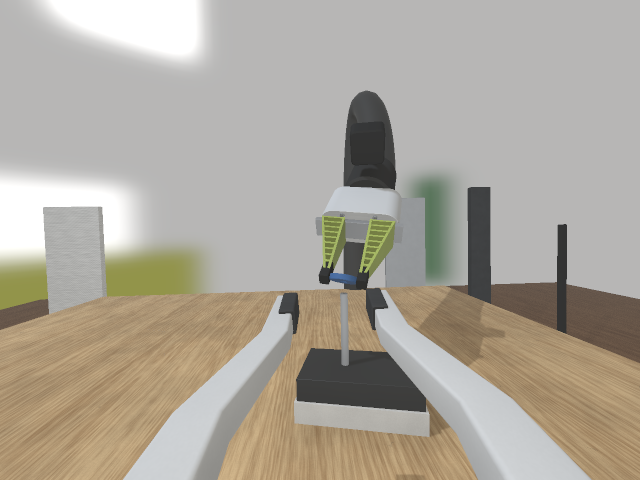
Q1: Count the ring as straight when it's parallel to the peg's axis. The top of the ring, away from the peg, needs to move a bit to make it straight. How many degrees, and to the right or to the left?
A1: 10° to the left
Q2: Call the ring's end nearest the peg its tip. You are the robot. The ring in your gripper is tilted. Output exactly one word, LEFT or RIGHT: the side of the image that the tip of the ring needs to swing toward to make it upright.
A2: RIGHT
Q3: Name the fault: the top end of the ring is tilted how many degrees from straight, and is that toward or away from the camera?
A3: 19 degrees away from the camera
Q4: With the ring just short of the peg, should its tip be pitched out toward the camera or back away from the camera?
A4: Back away from the camera
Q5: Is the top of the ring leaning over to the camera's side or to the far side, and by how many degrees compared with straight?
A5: To the far side, 19 degrees.
